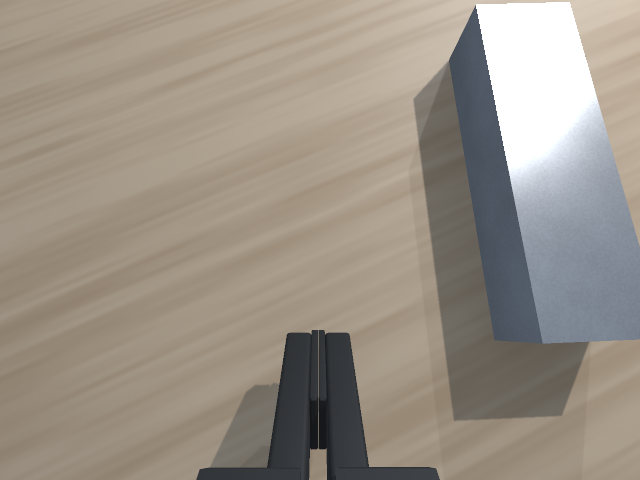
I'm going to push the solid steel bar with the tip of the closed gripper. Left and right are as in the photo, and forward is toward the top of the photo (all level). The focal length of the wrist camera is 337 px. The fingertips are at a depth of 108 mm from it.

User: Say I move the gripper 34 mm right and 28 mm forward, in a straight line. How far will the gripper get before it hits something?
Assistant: All the way
